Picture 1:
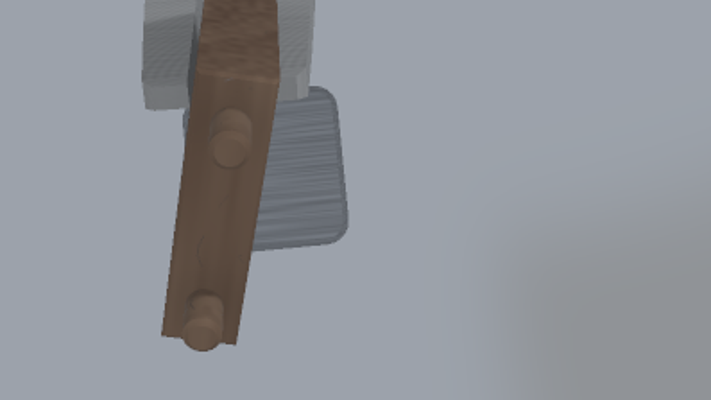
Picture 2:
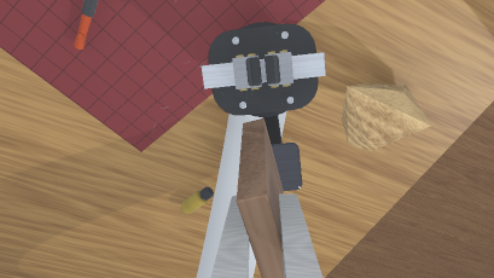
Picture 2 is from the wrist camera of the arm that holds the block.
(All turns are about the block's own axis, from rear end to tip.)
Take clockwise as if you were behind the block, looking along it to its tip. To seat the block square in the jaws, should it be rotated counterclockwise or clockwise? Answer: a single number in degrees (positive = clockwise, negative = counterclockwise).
13
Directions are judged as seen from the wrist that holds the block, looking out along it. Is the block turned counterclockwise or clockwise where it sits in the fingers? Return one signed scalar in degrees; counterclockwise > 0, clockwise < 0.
13
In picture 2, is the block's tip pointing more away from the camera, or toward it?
away
